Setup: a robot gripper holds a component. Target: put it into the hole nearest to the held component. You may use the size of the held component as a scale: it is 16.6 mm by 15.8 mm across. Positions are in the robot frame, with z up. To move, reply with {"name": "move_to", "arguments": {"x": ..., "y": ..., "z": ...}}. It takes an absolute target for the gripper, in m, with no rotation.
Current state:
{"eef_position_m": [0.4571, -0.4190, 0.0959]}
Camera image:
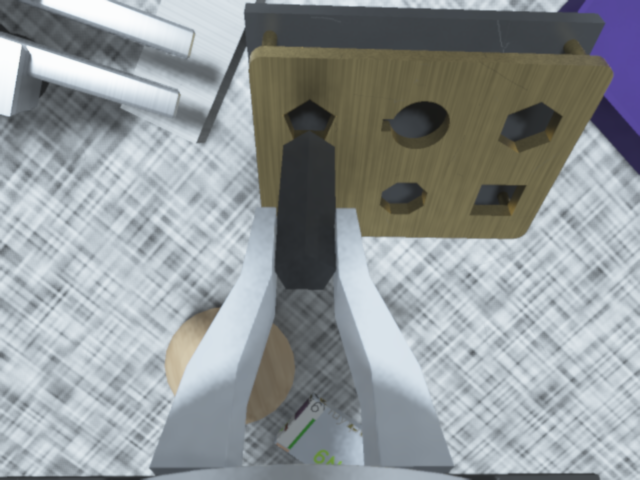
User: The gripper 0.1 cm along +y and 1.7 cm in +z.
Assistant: {"name": "move_to", "arguments": {"x": 0.4571, "y": -0.4180, "z": 0.1129}}
